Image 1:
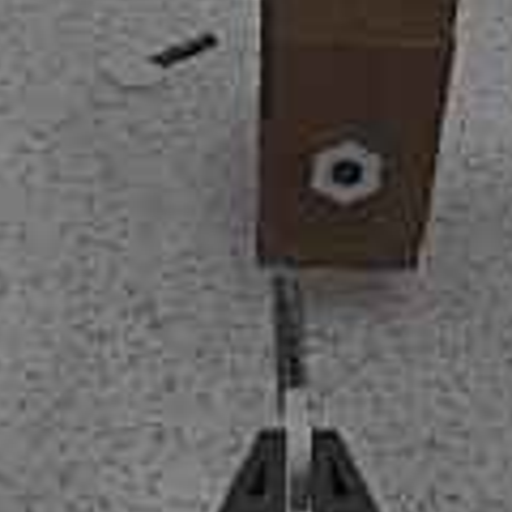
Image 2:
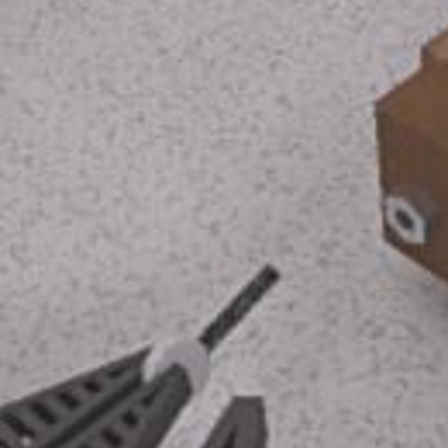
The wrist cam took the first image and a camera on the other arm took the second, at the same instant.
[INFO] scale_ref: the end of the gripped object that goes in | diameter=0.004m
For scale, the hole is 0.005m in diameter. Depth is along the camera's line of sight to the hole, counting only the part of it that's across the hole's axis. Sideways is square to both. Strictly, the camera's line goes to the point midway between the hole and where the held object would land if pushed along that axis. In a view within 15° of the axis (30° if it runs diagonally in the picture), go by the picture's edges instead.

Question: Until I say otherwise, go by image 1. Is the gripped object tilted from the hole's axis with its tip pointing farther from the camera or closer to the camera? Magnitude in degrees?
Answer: 9.2 degrees closer
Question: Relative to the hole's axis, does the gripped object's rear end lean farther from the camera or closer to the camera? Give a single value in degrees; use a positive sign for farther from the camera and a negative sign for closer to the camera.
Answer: +9.2
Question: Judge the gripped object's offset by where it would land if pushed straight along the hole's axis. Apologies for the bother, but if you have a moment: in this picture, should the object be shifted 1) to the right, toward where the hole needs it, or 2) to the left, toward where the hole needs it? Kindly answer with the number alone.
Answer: 1
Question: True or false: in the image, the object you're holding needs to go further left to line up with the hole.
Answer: False
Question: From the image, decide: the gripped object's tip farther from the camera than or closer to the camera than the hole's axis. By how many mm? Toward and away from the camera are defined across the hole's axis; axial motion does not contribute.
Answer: 1.6 mm closer
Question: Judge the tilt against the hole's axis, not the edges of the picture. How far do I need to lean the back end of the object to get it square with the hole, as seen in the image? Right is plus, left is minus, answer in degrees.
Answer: -3.0°
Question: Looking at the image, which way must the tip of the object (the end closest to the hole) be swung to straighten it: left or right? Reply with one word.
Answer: right
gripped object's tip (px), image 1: [286, 281]
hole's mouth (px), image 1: [346, 173]
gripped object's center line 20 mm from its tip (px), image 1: [295, 416]
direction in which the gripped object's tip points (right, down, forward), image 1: [-0.06, -0.77, 0.64]
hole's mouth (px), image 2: [404, 220]
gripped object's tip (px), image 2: [274, 270]
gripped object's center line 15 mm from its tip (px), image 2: [217, 331]
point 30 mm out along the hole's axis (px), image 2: [288, 315]
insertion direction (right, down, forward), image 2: [0.66, -0.54, 0.52]
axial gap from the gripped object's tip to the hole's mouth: 25.2 mm
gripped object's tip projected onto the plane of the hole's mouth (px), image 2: [370, 195]
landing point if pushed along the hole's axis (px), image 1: [288, 165]
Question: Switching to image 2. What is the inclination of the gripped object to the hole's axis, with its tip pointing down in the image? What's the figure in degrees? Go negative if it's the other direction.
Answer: -8.2
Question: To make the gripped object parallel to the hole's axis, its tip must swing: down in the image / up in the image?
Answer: down
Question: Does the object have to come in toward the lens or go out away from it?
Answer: in
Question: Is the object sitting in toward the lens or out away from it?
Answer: out
